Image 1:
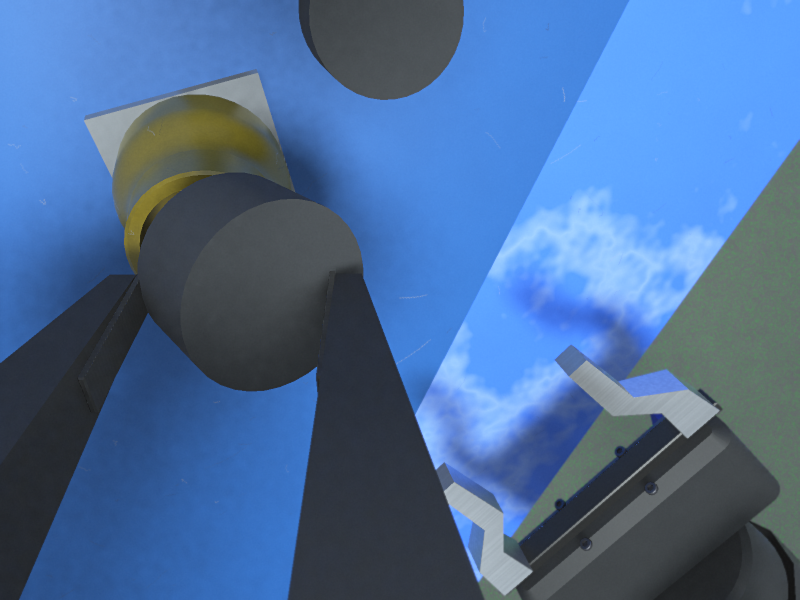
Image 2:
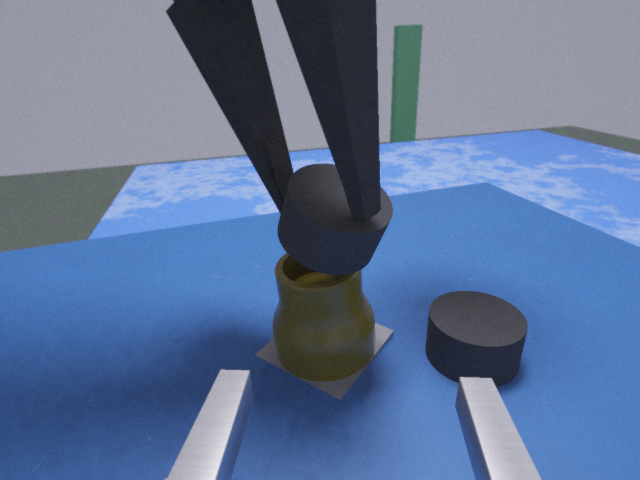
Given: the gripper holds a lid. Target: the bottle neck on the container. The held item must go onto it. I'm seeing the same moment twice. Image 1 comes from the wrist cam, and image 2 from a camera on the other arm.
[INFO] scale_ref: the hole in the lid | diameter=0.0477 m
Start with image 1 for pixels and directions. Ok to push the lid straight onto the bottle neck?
No. Swing the lid's back end 23.2° left and 6.1° away from the camera, pivoting on its leading end. Shift the lid 5.5 mm left and 3.1 mm away from the camera. Then push it straight on.
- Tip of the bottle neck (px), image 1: (208, 246)
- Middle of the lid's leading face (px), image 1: (230, 263)
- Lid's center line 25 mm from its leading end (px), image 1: (275, 295)
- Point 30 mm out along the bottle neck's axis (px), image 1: (212, 298)
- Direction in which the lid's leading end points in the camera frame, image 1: [-0.63, -0.36, 0.69]
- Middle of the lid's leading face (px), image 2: (326, 237)
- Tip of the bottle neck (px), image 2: (317, 263)
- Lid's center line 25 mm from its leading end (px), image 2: (339, 200)
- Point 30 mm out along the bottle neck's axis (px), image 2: (312, 213)
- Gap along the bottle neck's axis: 17.0 mm
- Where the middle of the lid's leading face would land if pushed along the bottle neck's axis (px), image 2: (328, 265)
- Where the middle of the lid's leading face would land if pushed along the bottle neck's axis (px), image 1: (227, 235)

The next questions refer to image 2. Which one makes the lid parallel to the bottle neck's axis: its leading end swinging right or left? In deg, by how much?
Right, 18.2°

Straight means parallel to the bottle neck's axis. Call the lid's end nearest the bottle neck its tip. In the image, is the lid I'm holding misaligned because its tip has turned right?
No
